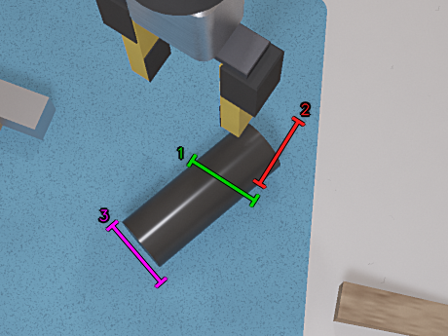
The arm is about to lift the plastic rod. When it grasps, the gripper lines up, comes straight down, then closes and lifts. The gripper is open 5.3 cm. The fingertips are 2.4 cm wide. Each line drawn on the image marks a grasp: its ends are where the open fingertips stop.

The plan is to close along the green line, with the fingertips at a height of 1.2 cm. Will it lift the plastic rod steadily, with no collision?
Yes.
